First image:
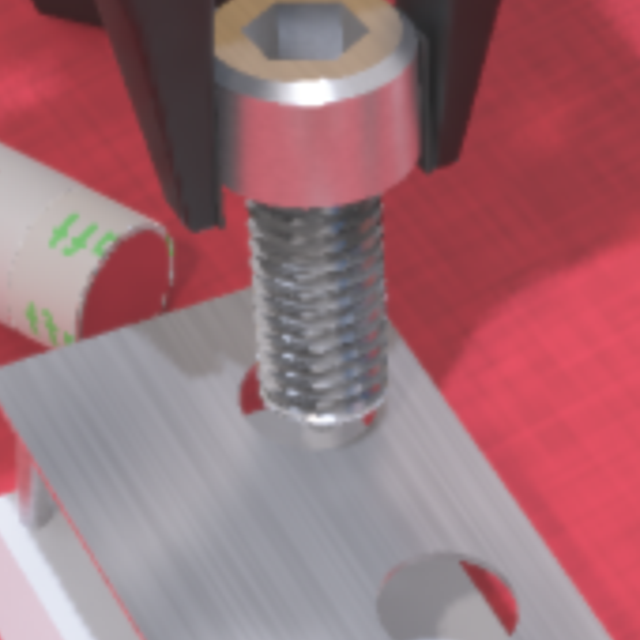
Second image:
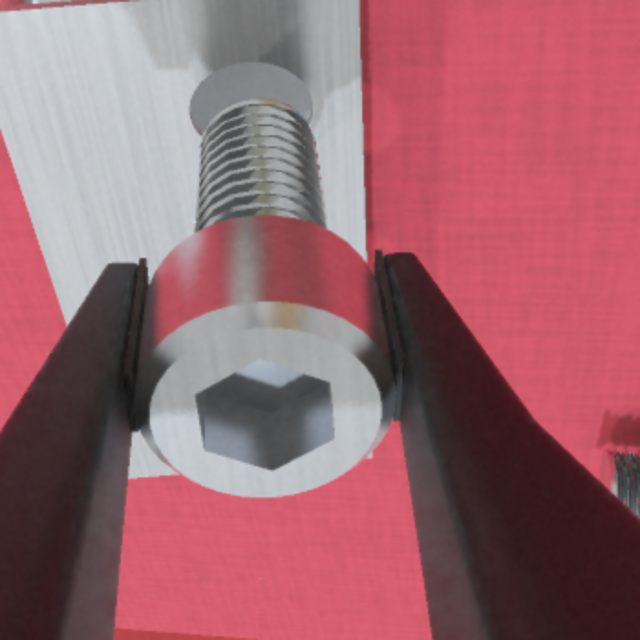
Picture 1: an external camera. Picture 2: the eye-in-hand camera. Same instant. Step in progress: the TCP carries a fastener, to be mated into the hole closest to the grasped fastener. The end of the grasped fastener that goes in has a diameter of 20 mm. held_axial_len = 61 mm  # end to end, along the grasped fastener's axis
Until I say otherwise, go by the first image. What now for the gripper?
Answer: Swing the fastener's rear end 5 degrees to the right and 10 degrees nearer to the camera, pivoting on its tip. Move the fastener 2.4 mm to the left and 2.8 mm further from the camera. Then slide it straight in.
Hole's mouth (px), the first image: (307, 398)
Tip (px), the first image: (324, 389)
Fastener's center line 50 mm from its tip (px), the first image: (308, 97)
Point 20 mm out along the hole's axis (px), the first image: (313, 303)
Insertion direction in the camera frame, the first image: [-0.10, 0.57, 0.82]
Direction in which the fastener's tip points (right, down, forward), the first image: [0.00, 0.71, 0.70]
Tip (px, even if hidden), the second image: (258, 146)
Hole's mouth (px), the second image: (251, 110)
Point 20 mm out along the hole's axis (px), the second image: (254, 195)
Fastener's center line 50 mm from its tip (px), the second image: (264, 353)
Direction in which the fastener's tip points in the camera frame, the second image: [-0.05, -0.47, 0.88]
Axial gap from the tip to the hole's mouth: 5.1 mm
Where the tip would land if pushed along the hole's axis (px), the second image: (257, 125)
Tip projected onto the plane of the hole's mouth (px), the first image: (322, 412)
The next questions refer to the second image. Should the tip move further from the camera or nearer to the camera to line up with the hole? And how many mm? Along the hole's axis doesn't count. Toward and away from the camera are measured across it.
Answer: Nearer, 3.5 mm
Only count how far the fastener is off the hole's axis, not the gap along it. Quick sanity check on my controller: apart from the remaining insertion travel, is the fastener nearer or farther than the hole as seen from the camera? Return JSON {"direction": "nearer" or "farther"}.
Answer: {"direction": "farther"}
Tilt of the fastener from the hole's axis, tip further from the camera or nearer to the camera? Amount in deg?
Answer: Further, 12 degrees
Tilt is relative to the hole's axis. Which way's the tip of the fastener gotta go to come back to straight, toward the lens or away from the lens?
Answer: Toward
